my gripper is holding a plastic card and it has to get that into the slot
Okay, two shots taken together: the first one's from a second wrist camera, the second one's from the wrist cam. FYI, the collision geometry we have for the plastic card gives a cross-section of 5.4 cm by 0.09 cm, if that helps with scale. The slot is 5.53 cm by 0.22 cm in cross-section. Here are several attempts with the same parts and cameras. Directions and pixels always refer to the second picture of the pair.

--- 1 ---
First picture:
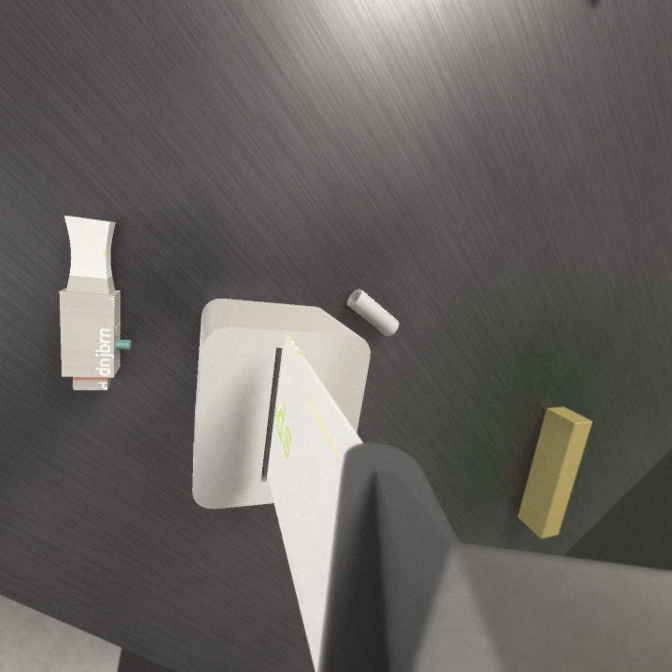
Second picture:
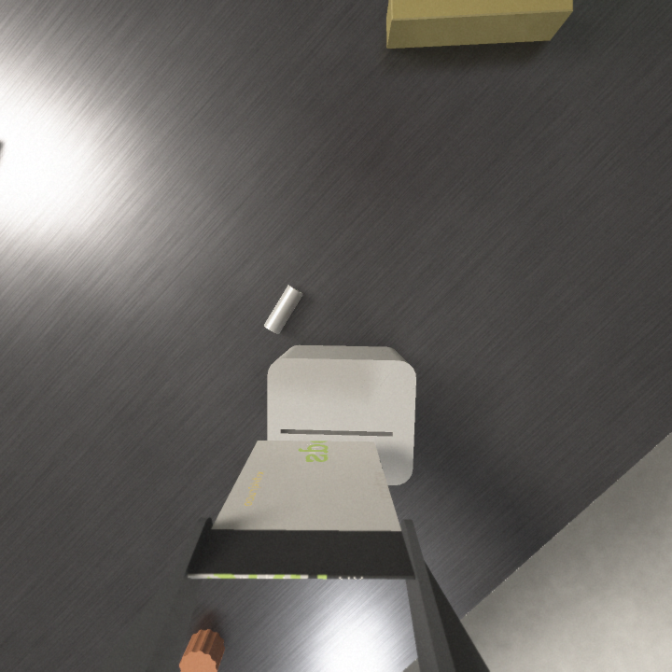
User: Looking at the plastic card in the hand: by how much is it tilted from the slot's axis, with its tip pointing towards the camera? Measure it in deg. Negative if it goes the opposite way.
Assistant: -0.3
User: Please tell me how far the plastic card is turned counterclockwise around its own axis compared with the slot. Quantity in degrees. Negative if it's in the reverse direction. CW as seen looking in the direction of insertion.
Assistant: 0.0
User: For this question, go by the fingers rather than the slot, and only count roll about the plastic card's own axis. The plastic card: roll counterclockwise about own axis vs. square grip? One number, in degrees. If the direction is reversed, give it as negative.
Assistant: 0.0
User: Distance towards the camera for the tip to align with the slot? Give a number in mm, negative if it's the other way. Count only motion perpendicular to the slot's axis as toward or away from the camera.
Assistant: 1.8

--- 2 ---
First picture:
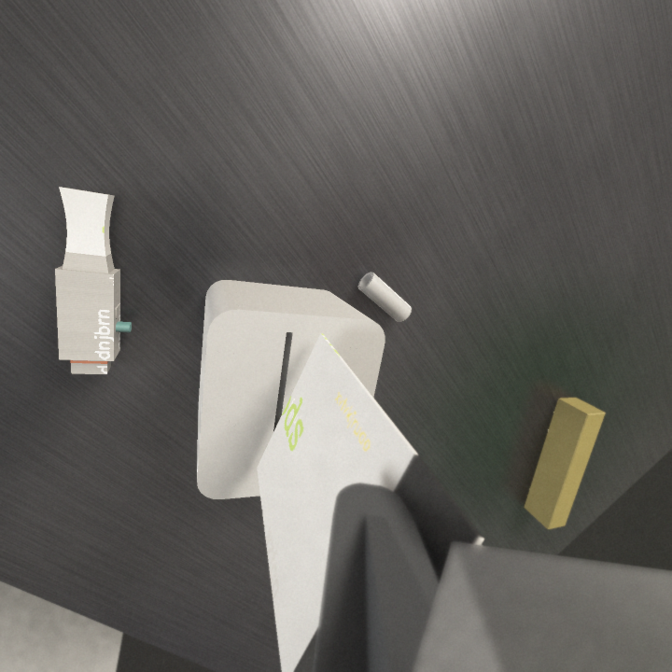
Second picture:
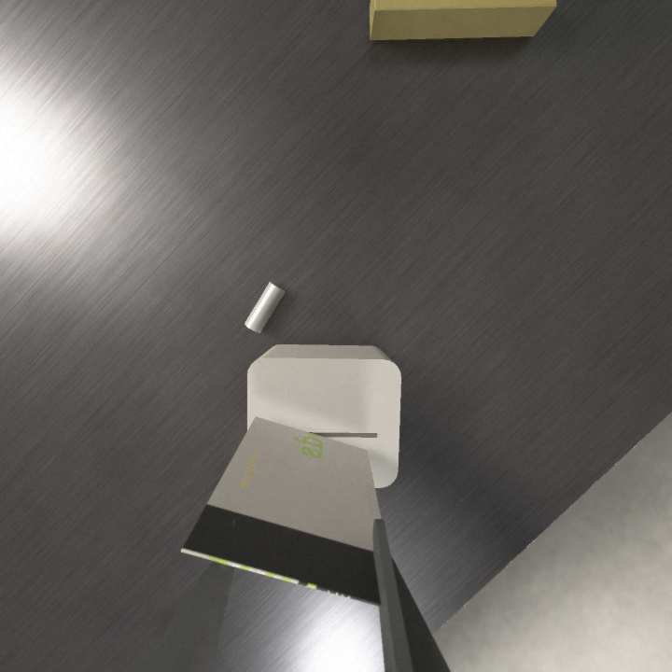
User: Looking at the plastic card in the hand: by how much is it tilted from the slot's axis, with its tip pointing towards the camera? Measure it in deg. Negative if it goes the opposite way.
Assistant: 3.2
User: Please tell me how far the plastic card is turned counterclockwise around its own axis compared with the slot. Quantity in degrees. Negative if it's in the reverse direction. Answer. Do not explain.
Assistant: -16.8
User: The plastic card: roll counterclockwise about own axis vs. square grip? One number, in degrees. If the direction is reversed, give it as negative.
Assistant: -16.8
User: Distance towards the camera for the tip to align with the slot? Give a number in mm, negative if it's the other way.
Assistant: -1.5

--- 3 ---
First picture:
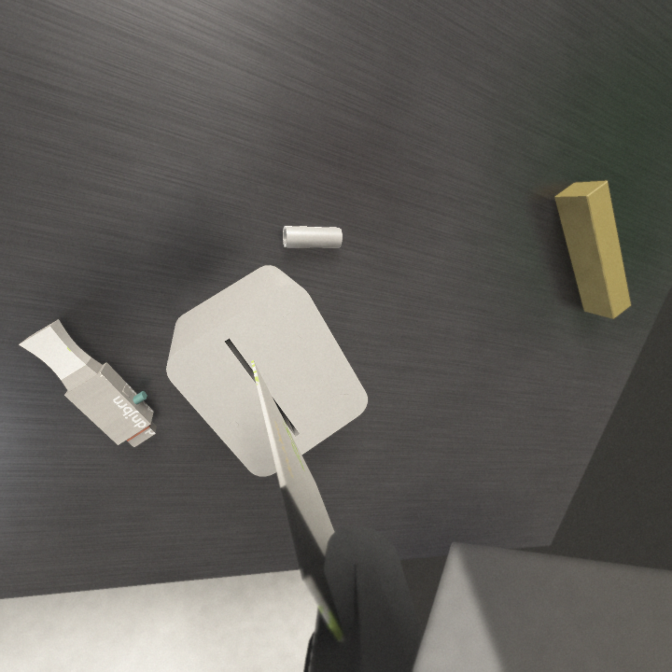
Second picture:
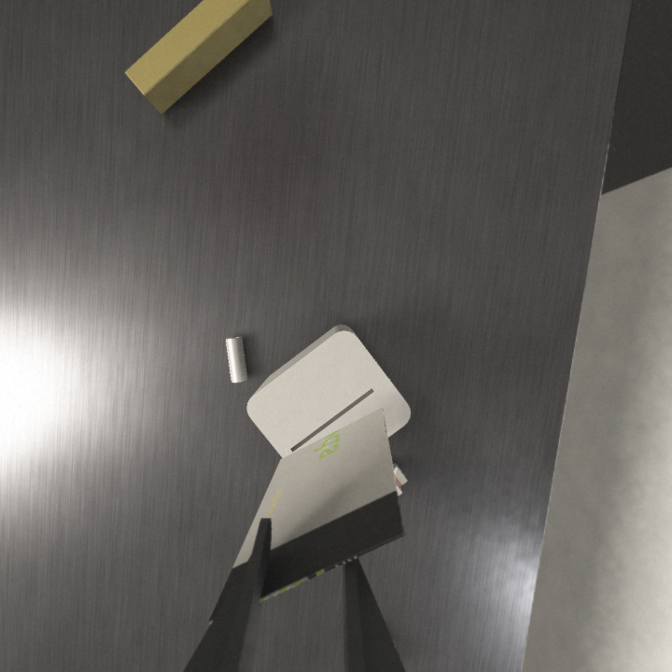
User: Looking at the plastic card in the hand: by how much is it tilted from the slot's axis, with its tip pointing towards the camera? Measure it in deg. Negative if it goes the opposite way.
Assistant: 3.2
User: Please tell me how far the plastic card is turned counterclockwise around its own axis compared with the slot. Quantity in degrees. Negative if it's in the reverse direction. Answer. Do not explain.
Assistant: -7.9
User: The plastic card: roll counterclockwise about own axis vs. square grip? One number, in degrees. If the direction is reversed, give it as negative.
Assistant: 30.4
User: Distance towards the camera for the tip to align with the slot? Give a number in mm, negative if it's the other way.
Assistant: -2.7

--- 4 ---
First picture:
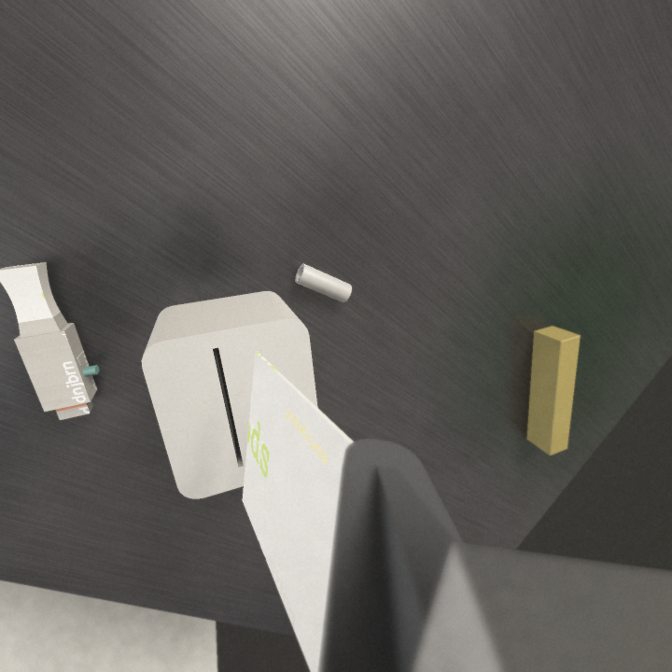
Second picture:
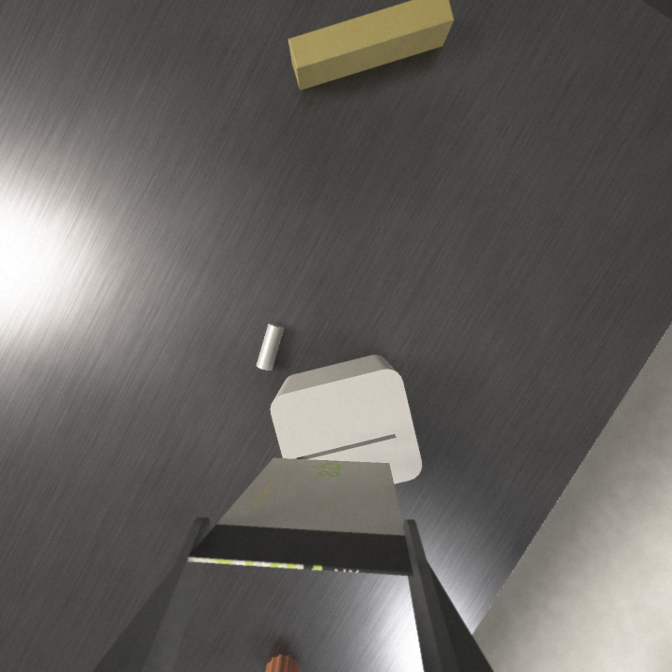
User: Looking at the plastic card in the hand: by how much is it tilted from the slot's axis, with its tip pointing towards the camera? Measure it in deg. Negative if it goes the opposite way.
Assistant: -7.8
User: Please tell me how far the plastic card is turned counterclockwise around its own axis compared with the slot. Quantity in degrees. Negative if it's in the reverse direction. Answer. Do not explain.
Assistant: -14.9
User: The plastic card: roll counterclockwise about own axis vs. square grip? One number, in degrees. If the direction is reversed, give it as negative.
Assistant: -0.4
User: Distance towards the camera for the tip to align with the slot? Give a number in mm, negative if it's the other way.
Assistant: -4.8

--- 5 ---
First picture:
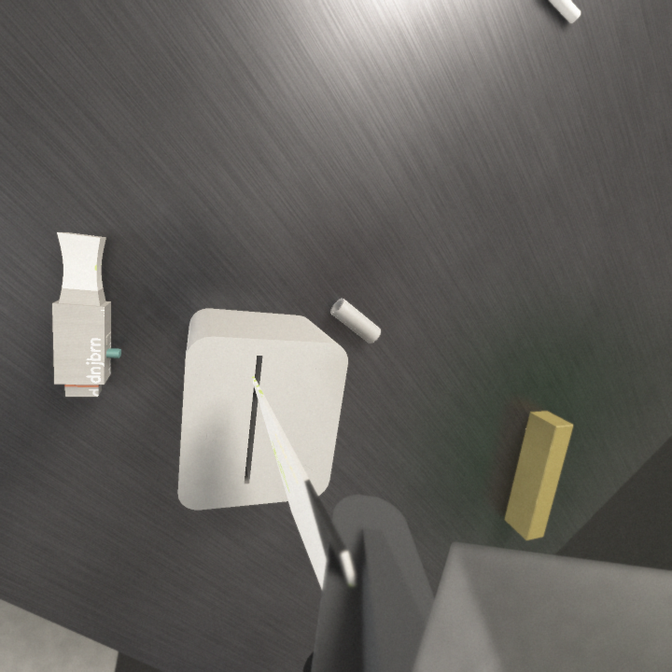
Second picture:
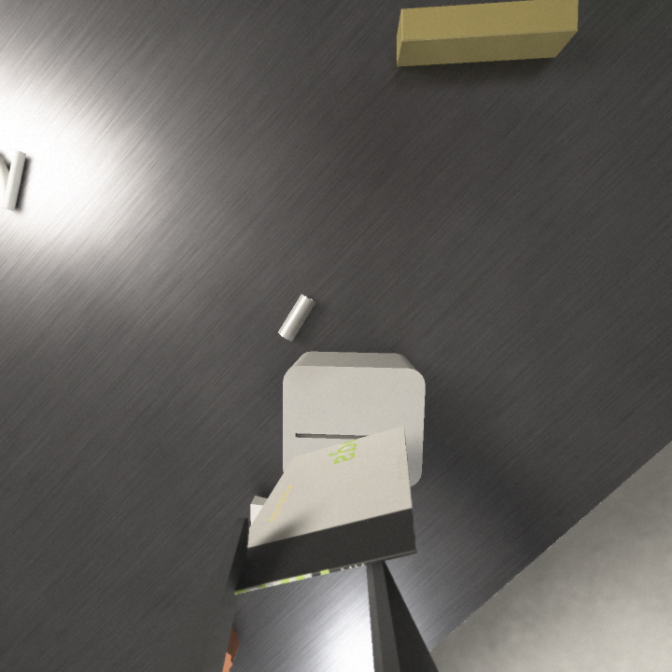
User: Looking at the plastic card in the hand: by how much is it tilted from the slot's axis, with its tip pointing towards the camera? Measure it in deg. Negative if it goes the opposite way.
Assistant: 0.2
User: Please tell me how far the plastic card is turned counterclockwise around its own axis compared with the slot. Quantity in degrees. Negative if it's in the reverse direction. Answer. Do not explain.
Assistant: 20.1
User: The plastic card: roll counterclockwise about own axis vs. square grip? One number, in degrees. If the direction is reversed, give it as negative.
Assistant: 20.2
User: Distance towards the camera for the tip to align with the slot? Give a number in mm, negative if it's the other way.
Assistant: -4.7

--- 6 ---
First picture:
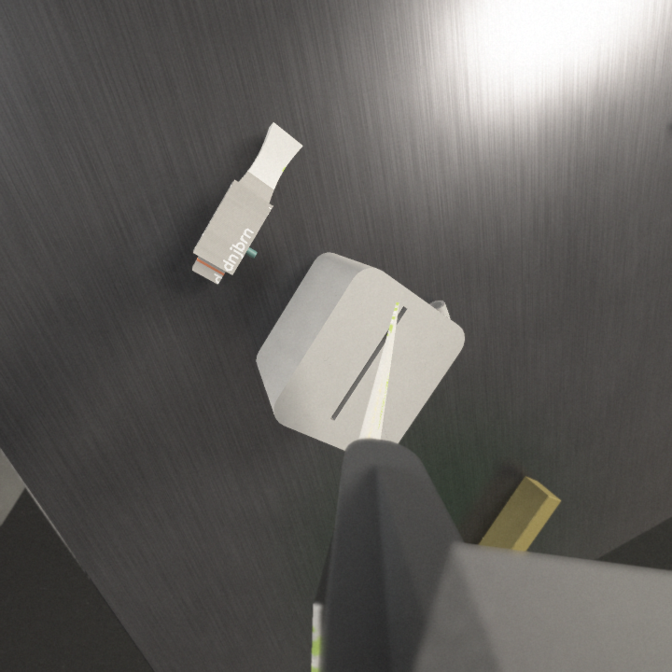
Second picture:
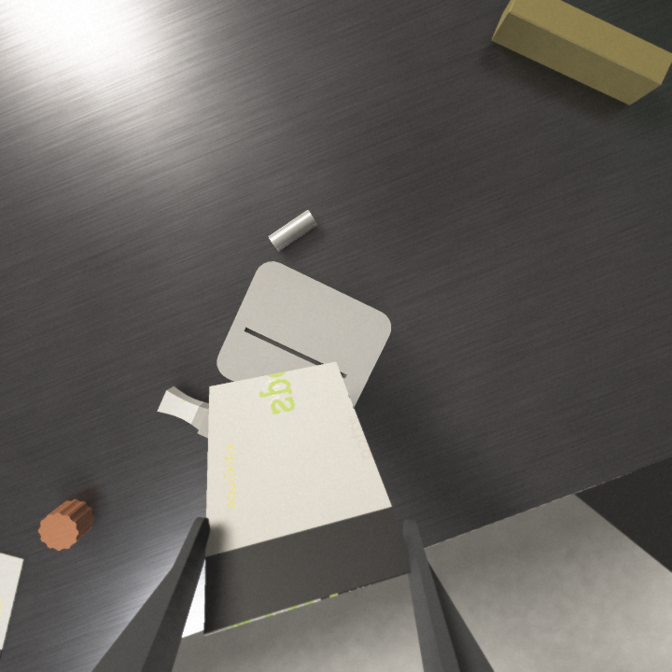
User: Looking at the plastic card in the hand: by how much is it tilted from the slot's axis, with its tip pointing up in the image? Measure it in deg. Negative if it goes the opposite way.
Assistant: 30.2
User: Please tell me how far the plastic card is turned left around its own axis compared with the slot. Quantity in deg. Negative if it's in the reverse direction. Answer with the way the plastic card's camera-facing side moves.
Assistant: 32.0
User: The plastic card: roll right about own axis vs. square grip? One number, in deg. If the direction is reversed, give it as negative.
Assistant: -3.6
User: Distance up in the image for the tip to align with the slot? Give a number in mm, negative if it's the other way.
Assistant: 5.3
